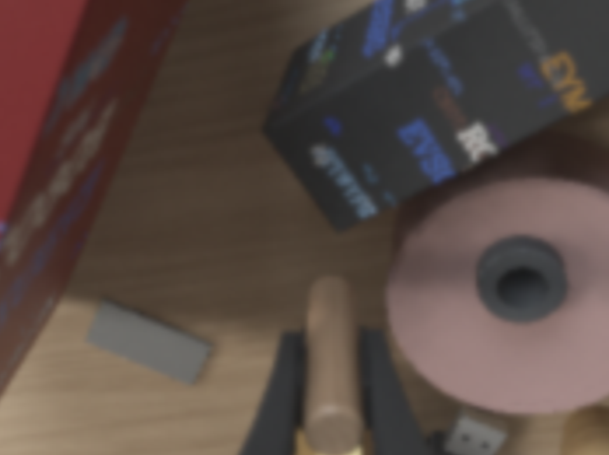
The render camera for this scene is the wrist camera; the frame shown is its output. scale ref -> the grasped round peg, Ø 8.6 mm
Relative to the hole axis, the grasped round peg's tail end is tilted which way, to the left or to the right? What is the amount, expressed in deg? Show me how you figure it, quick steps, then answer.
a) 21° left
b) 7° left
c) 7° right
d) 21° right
Tip at (332, 295)
30 mm back along its center line: (333, 372)
If it were straight, that would be at (312, 404)
The difference has a component of 21.8 px to the right
At about 6.17 px/mm, that's 21.8 / 6.17 = 3.5 mm
Its tail end leans asin(3.5 / 30) = 7° that way, so its tip points to the left
Answer: c
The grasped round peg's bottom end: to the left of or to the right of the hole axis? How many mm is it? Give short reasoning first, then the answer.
Tip at (332, 295), hole at (522, 288)
Gap along the axis ≈ 6.4 mm
Pushed straight in, it lands at (335, 276)
Its miss has a component of 187.0 px to the left
Scale that way ≈ 5.12 px/mm
Offset = 187.0 / 5.12 = 36.5 mm
Answer: 36.5 mm left
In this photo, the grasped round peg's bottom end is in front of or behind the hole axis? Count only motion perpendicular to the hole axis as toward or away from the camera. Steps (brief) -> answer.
Tip at (332, 295), hole at (522, 288)
Gap along the axis ≈ 6.4 mm
Pushed straight in, it lands at (335, 276)
Its miss has a component of 5.3 px toward the viewer
Scale that way ≈ 4.21 px/mm
Offset = 5.3 / 4.21 = 1.3 mm
Answer: In front
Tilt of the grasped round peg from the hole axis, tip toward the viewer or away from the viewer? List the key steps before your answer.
Tip at (332, 295)
30 mm back along its center line: (333, 372)
If it were straight, that would be at (312, 404)
The difference has a component of 29.1 px toward the viewer
At about 4.8 px/mm, that's 29.1 / 4.8 = 6.1 mm
Its tail end leans asin(6.1 / 30) = 12° that way, so its tip points away from the viewer
Answer: Away
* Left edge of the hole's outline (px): (496, 287)
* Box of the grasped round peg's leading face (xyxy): [313, 277, 350, 312]
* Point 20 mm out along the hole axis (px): (531, 355)
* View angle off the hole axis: 36°
